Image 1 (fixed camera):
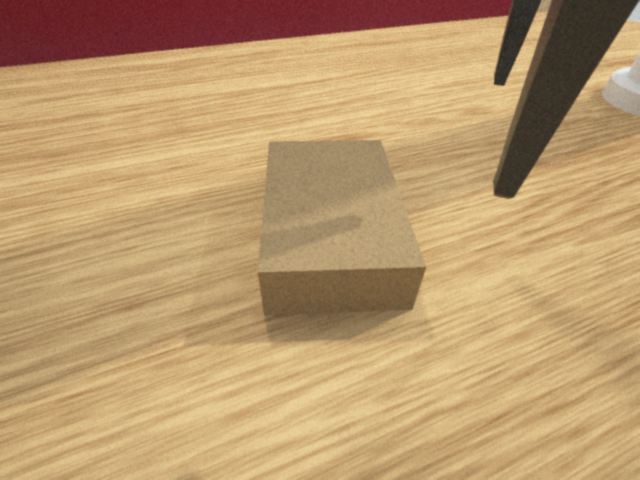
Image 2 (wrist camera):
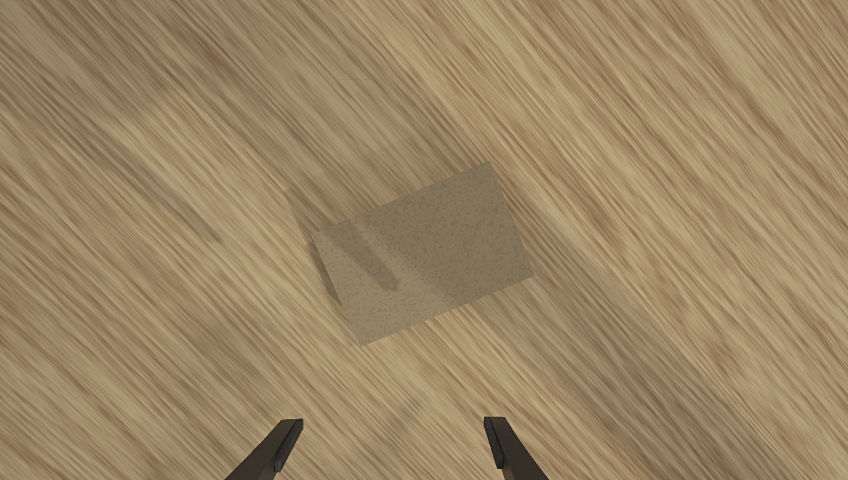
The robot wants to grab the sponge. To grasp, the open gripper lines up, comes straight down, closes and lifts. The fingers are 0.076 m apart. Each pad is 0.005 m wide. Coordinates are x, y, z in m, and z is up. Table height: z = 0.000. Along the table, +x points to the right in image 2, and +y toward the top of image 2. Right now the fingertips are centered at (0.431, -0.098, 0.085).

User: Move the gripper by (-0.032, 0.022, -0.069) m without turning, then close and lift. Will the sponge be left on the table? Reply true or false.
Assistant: true

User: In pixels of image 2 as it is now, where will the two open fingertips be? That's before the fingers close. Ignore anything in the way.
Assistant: (286, 321) and (411, 320)

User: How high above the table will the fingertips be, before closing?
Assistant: 0.017 m

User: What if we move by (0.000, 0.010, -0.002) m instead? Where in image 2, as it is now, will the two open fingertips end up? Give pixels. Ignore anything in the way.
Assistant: (304, 398) and (482, 396)

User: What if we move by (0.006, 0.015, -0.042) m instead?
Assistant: (339, 348) and (480, 347)

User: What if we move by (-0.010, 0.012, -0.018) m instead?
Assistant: (292, 375) and (454, 374)

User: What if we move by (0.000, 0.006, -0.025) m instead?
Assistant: (319, 381) and (474, 380)

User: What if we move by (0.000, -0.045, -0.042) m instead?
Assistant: (330, 454) and (468, 452)

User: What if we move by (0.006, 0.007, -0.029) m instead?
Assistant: (333, 374) and (483, 372)
